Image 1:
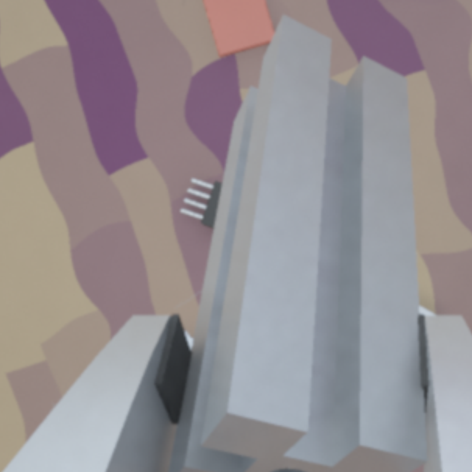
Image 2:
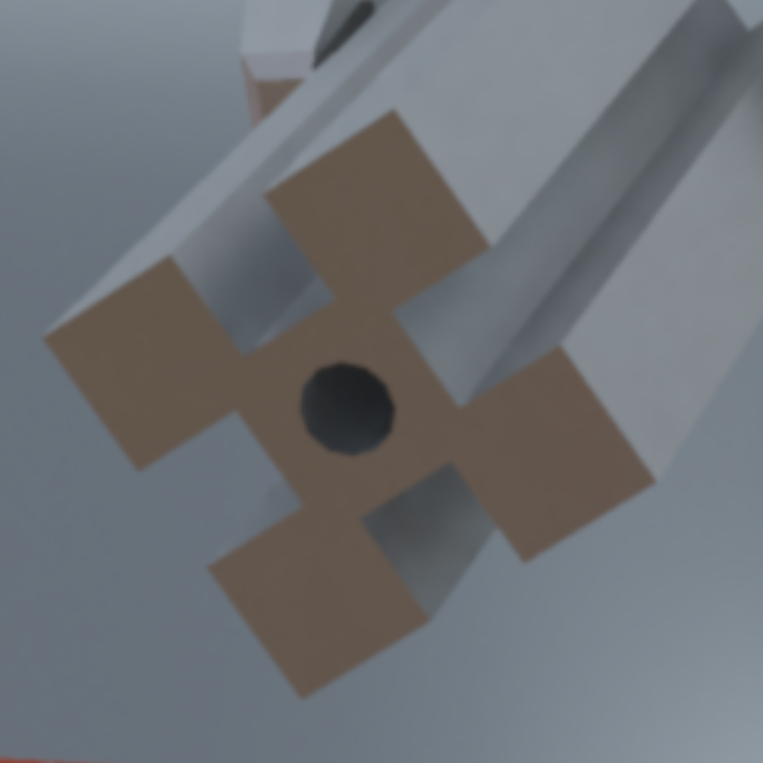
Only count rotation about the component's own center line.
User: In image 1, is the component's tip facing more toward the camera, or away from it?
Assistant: Away
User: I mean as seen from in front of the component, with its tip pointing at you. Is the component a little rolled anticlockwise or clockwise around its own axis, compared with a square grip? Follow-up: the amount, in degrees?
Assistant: Anticlockwise, 29°
